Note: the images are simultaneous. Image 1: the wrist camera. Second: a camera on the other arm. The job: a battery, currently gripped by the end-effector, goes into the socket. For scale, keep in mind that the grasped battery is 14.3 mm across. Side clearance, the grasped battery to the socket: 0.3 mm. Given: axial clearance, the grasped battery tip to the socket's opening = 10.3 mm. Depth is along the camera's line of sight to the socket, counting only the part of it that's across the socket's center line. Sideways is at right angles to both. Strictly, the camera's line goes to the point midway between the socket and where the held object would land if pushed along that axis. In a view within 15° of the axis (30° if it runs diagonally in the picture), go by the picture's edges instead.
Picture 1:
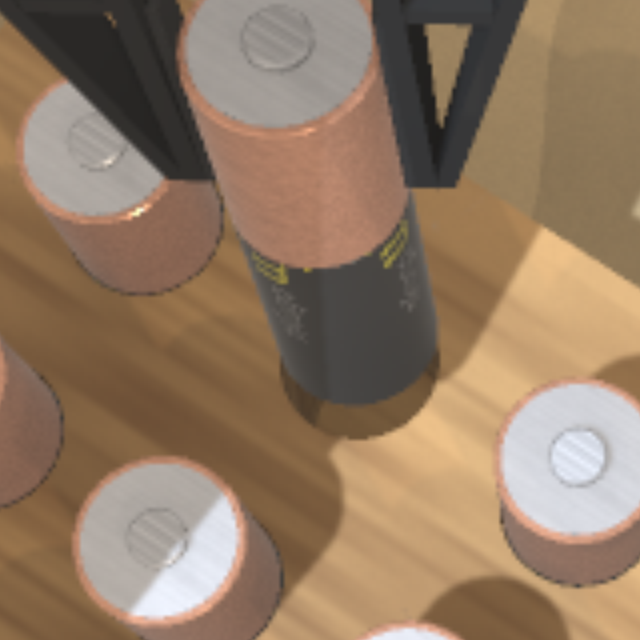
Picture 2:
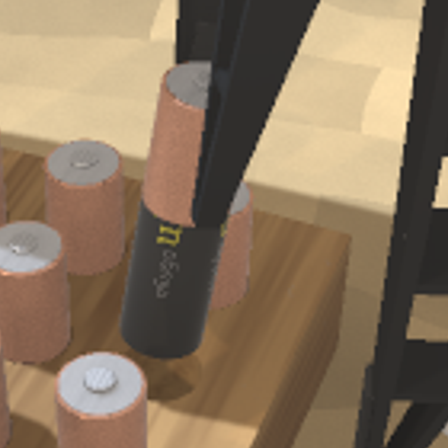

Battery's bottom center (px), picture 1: (358, 333)
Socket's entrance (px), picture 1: (359, 361)
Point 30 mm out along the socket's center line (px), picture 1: (323, 268)
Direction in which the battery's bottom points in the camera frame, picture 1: [-0.02, 0.39, 0.92]
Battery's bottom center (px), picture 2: (160, 332)
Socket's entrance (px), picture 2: (159, 370)
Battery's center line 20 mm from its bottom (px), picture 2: (178, 240)
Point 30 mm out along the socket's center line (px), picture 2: (160, 241)
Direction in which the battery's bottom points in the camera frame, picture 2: [-0.19, 0.60, 0.77]
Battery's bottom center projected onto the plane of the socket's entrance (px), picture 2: (160, 374)
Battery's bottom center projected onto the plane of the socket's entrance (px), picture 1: (369, 362)
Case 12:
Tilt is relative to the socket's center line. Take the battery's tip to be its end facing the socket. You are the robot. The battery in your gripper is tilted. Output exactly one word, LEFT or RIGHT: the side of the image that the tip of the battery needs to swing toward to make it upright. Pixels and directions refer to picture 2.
RIGHT
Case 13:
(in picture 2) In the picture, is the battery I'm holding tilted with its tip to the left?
Yes
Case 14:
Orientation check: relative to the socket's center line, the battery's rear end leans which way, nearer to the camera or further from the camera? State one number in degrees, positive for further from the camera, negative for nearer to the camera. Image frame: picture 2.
2.7
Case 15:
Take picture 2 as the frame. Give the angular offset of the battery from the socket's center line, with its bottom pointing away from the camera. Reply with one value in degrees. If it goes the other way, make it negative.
-2.7
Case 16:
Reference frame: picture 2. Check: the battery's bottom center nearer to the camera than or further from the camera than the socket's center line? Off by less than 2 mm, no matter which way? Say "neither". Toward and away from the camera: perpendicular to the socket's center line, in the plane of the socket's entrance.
neither
